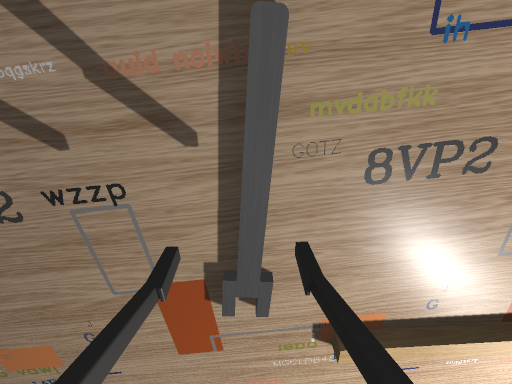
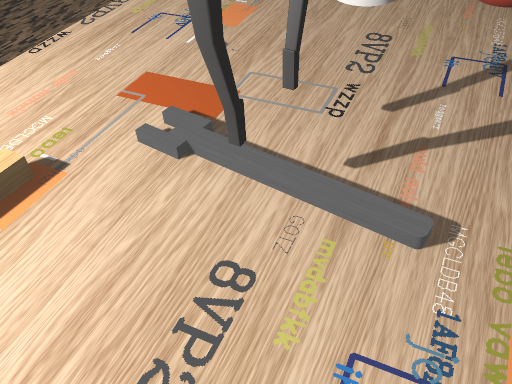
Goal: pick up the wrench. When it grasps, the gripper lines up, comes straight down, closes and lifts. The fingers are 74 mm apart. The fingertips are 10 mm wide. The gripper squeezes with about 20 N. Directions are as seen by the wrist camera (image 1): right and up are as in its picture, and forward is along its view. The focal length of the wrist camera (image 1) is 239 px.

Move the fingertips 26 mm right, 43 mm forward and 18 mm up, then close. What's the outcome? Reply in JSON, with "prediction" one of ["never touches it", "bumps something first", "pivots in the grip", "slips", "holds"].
{"prediction": "holds"}

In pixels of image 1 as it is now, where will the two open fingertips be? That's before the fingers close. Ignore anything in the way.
(228, 217) and (318, 214)

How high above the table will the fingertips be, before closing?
5 mm
